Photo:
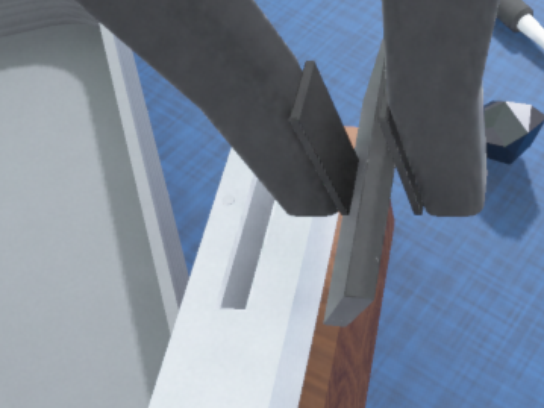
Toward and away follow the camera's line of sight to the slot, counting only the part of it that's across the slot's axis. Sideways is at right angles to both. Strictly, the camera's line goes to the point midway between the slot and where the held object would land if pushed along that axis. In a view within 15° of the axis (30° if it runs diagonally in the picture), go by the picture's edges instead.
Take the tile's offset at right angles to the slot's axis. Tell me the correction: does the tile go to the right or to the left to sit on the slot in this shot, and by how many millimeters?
To the left, 14 millimeters

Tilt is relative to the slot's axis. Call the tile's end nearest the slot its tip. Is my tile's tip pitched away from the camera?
Yes.

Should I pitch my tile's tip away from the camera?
No.

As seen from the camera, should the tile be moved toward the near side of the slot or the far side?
far

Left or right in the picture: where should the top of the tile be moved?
Left
